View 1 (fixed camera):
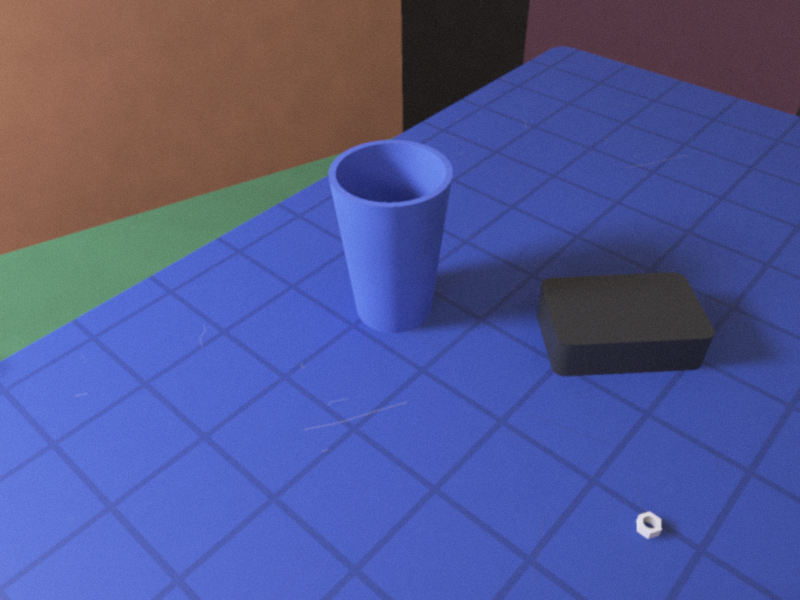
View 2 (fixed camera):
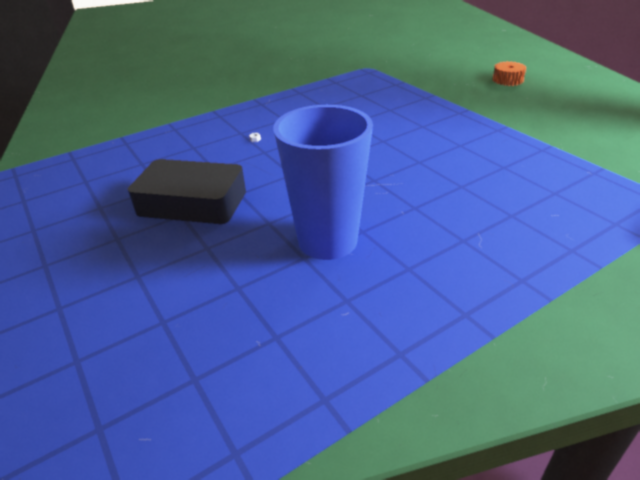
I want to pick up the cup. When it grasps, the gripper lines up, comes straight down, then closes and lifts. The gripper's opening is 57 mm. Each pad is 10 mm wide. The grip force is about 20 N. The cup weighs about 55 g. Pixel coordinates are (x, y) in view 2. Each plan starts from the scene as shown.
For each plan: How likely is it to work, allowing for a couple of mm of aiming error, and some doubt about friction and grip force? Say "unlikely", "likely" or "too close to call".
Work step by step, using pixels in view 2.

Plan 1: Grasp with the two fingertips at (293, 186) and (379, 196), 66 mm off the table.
Way in: a finger hits the cup at (288, 144).
Answer: unlikely

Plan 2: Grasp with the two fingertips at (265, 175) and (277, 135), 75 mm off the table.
Way in: clear.
The fingers overlap it by 22 mm from their tips.
They only catch its edge, so the first finger pushes it aside.
Answer: unlikely

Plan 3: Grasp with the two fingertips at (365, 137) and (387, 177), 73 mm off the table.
Way in: clear.
The fingers overlap it by 24 mm from their tips.
They only catch its edge, so the first finger pushes it aside.
Answer: unlikely

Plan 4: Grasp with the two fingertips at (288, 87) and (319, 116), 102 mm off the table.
Way in: clear.
Between the pads: nothing. They close 5 mm short of it.
Answer: unlikely

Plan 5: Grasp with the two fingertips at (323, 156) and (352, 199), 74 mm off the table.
Way in: clear.
The fingers overlap it by 23 mm from their tips.
Width at the pads: 6 mm
Once gripped, the pads press on it about 5° from head-on.
Weight: about 55 g
Center of mass: (325, 189), 29 mm horizontally from the middle of where it's gripped
The pads can hold that.
Answer: likely

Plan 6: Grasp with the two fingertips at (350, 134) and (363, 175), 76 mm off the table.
Way in: a finger hits the cup at (343, 108).
Answer: unlikely
